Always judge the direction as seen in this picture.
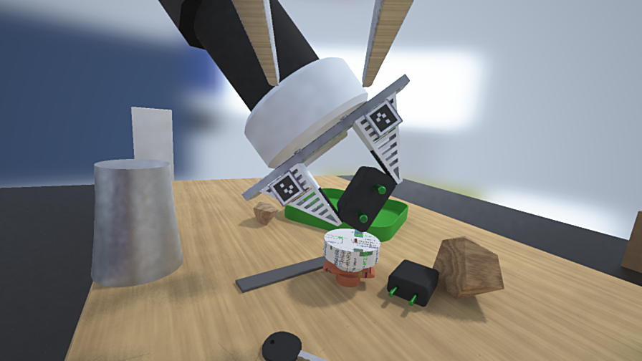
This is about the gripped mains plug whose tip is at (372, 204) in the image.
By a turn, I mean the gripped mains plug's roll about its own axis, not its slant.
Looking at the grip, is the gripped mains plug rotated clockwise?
no
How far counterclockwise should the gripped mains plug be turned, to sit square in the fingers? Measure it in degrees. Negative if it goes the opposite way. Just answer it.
-22
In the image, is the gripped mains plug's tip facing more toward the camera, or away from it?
toward
